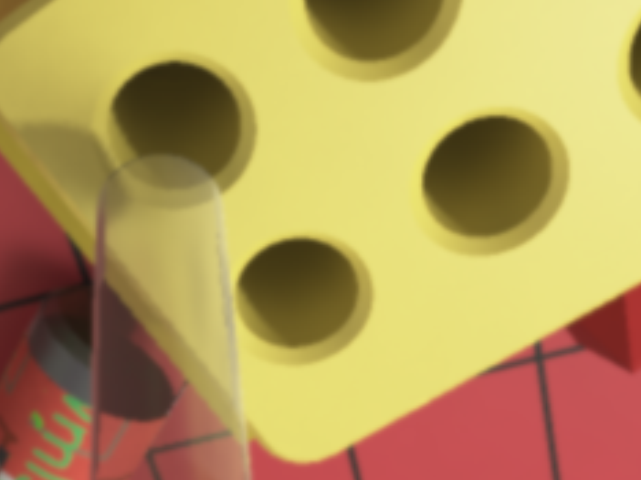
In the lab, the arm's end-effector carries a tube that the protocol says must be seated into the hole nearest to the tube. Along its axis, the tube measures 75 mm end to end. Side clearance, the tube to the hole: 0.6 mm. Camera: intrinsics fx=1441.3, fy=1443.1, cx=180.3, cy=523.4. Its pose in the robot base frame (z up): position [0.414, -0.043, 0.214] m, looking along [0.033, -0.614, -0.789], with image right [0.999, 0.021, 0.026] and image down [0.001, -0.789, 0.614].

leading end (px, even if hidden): x=159, y=207
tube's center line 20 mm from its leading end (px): x=163, y=321
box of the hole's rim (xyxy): [106, 66, 242, 196]
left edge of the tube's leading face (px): x=102, y=209
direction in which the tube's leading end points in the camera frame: [-0.03, -0.67, 0.74]
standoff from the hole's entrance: 6.5 mm
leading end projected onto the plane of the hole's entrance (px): x=158, y=179
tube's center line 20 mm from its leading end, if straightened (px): x=162, y=306
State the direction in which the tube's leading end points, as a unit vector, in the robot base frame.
[-0.01, 0.08, -1.00]
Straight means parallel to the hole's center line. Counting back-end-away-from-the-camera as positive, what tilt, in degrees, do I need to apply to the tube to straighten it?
-5 degrees
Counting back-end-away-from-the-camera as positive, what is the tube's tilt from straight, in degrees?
5 degrees
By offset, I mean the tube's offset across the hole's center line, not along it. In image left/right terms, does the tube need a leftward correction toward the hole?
No
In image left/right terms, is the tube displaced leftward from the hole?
Yes
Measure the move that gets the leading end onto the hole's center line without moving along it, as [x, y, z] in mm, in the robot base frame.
[1.6, 5.0, 0.0]
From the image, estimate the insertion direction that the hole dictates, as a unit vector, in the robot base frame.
[0.00, 0.00, -1.00]
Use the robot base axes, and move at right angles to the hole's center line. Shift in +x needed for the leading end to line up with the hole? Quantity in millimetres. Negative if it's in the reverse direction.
+1.6
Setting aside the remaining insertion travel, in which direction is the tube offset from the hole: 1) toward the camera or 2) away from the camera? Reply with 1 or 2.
2
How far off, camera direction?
4.9 mm too far from the camera.
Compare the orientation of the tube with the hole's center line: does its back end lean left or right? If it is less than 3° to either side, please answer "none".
none
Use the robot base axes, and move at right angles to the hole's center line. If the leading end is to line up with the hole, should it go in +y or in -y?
+y
